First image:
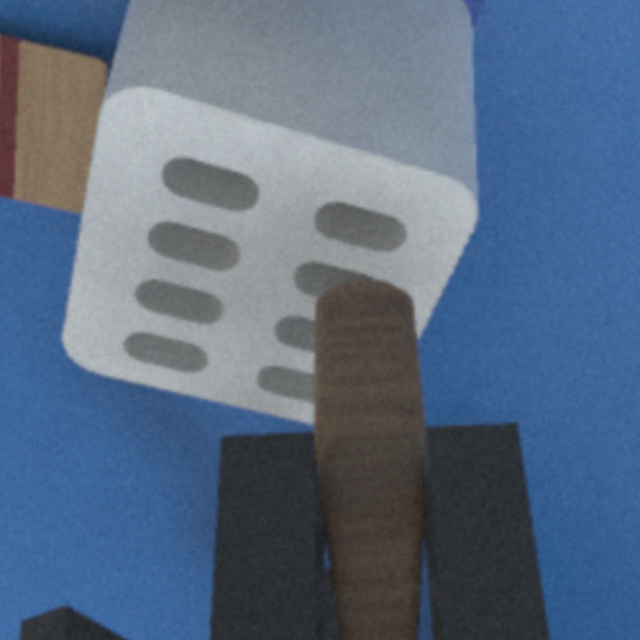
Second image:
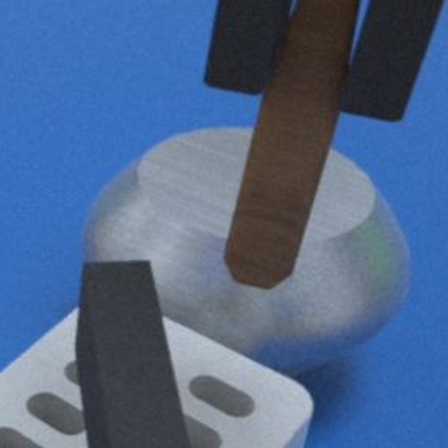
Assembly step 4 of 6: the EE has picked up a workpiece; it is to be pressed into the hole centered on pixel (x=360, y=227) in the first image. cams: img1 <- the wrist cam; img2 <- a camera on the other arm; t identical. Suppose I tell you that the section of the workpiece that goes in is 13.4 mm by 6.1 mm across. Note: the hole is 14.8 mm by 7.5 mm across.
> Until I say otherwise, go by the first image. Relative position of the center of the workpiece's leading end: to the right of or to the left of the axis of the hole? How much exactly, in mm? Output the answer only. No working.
right, 0.9 mm
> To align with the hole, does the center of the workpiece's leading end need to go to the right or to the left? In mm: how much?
left, 0.9 mm
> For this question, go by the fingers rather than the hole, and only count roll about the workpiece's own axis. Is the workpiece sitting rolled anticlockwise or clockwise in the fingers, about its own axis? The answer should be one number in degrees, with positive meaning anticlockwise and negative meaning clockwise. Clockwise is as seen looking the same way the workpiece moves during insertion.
0
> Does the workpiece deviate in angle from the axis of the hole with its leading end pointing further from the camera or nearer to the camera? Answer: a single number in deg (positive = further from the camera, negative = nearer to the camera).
10
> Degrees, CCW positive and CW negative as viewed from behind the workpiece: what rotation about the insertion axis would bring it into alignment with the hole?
-20°
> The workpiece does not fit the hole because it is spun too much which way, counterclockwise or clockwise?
counterclockwise
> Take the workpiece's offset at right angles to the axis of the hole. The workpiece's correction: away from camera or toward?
Away from the camera.
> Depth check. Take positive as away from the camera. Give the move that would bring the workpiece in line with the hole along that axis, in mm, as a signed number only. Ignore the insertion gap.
+9.1
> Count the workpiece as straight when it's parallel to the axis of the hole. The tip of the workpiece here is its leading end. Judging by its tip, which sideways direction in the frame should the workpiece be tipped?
Right
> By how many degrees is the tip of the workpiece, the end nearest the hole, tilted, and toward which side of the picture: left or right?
3° to the left
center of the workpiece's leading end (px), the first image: x=363, y=291
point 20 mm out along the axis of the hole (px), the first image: x=355, y=318
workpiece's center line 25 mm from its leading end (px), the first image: x=368, y=403
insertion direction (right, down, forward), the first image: [0.01, -0.81, 0.59]
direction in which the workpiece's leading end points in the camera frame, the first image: [-0.05, -0.70, 0.72]
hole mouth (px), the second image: x=221, y=395
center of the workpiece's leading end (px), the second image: x=252, y=282
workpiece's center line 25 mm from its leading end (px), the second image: x=284, y=163
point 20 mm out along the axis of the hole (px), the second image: x=232, y=325
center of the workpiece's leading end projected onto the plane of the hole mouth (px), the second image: x=238, y=368
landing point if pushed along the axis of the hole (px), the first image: x=369, y=180
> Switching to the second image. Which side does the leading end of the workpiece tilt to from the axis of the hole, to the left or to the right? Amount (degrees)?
left, 5°
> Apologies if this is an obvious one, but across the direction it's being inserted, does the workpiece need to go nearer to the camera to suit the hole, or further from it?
nearer
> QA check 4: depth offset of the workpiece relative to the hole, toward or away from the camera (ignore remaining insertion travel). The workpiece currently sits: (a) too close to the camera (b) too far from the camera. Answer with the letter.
b
